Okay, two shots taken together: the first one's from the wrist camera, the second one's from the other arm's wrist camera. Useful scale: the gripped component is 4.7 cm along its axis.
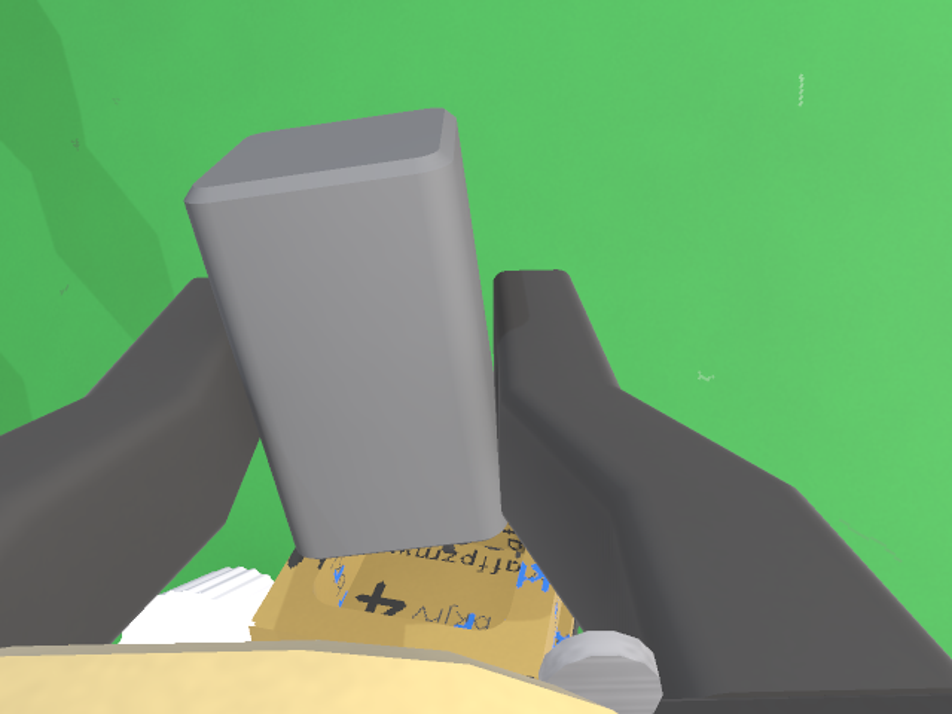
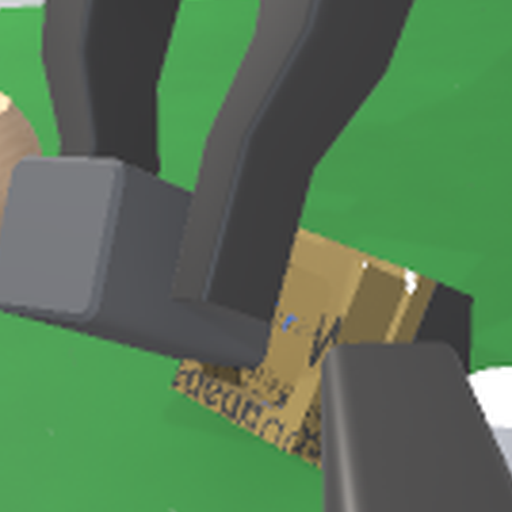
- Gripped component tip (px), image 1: [408, 488]
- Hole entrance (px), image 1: [429, 545]
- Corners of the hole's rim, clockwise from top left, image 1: [372, 475], [537, 497], [504, 635], [303, 600]
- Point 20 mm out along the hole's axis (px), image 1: [422, 434]
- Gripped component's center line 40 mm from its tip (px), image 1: [345, 206]
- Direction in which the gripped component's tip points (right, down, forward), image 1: [0.14, 0.87, 0.47]
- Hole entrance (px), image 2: [263, 328]
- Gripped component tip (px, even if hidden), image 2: [226, 296]
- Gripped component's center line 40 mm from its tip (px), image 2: [79, 245]
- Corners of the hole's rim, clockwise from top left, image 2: [245, 244], [336, 282], [281, 417], [195, 371]
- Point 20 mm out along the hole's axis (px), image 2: [191, 304]
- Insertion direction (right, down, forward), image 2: [0.67, 0.14, 0.73]
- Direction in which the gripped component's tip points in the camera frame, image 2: [0.58, 0.10, 0.81]
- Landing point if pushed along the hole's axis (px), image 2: [274, 313]
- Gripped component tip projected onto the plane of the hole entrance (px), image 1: [414, 561]
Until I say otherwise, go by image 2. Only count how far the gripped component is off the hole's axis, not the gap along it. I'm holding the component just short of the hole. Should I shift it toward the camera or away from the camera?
I should shift it away from the camera.
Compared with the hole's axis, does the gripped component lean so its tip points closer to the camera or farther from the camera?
Farther
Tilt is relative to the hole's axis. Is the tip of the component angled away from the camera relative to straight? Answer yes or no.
yes
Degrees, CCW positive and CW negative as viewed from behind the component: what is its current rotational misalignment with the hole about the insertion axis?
13°
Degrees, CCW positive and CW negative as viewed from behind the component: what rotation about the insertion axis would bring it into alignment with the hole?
-13°
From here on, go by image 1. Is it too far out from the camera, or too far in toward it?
Too far in toward the camera, 3 mm.
